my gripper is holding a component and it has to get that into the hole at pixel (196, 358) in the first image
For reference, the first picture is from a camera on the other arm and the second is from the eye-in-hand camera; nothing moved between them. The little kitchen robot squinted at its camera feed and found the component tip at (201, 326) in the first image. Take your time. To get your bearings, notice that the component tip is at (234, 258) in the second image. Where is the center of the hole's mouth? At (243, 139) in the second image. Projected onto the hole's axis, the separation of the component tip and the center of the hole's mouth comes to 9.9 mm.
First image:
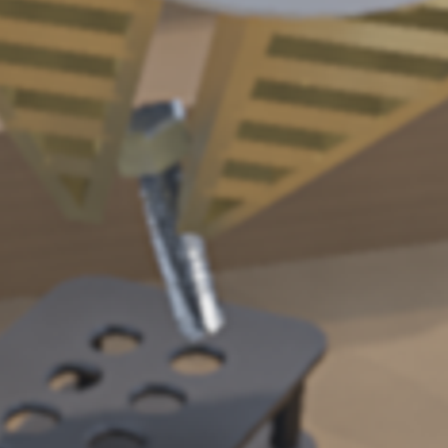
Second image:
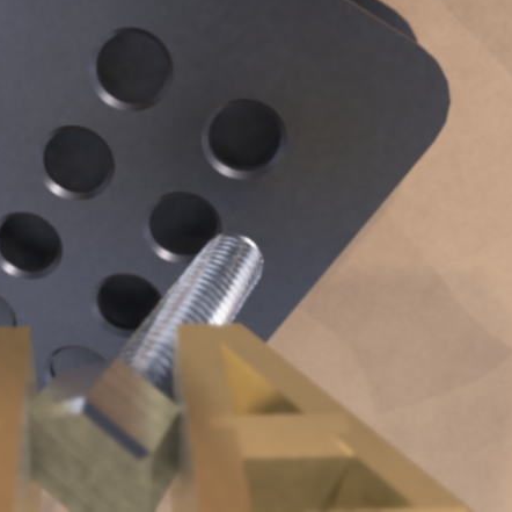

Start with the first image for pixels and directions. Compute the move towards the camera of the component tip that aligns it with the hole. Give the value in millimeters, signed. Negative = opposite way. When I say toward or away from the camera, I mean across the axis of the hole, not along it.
-8.8
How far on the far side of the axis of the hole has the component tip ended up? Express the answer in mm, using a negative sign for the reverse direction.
-8.8
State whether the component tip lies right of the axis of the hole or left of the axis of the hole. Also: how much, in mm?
Right, 0.6 mm
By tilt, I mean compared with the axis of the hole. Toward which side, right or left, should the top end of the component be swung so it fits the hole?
right
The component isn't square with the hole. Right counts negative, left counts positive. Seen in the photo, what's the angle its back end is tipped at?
16°
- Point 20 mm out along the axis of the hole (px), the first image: (201, 230)
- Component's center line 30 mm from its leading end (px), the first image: (147, 127)
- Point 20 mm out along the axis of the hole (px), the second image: (235, 222)
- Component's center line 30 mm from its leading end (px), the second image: (92, 456)
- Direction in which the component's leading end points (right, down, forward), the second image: [0.44, -0.37, 0.82]
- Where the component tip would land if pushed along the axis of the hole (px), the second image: (238, 216)
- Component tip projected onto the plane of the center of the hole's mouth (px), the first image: (198, 388)
